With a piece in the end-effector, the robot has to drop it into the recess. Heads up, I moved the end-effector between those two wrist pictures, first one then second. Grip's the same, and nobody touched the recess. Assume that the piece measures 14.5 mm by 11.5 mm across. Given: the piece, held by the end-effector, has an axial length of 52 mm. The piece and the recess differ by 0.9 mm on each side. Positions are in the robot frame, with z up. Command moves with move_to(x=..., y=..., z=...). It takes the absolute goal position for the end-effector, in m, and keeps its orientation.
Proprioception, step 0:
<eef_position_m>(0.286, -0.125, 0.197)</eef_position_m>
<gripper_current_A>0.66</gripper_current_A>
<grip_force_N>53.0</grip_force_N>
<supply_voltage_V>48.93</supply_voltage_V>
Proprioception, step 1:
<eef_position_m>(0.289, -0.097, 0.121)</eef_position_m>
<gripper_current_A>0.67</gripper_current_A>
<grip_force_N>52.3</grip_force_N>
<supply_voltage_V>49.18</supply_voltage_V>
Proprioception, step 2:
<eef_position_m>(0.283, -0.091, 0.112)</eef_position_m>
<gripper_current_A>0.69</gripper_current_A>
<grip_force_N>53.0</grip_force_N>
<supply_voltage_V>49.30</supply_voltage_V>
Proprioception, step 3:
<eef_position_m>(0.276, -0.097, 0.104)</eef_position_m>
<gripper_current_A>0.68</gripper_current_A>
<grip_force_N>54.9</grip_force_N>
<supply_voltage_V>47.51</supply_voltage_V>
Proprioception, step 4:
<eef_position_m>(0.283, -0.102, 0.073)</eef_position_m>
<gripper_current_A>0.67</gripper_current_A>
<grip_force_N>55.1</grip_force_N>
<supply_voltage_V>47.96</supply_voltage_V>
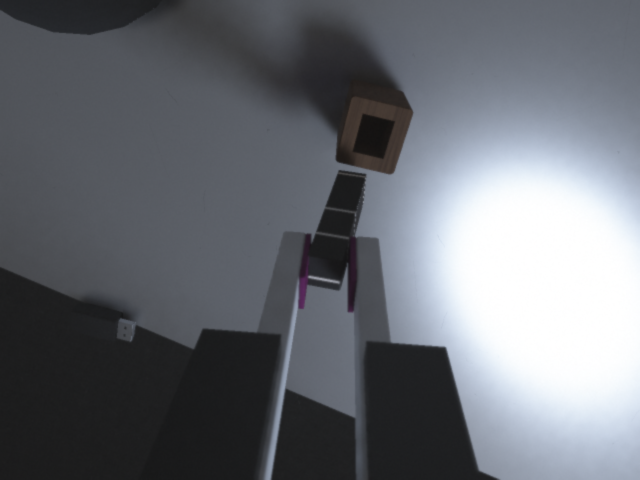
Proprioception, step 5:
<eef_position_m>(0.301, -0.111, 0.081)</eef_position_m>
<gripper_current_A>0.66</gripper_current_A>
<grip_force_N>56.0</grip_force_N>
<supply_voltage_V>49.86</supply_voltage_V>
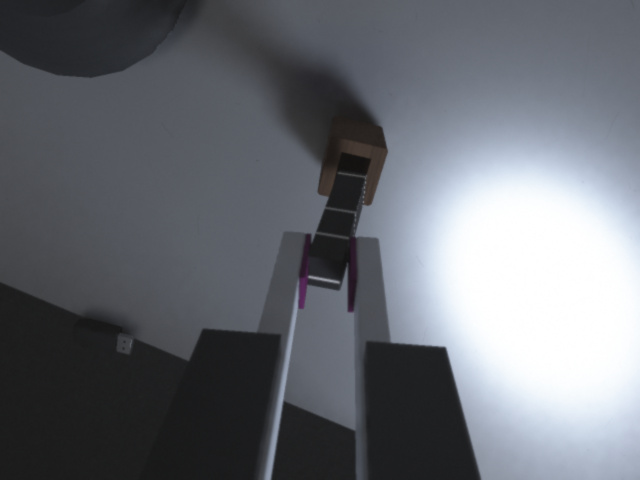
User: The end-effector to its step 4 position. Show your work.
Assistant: Now at (0.301, -0.111, 0.081)
Move by (-0.018, 0.009, -0.008)
x: 0.301 - 0.018 = 0.283
y: -0.111 + 0.009 = -0.102
z: 0.081 - 0.008 = 0.073
So: move_to(x=0.283, y=-0.102, z=0.073)

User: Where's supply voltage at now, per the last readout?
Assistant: 49.86 V
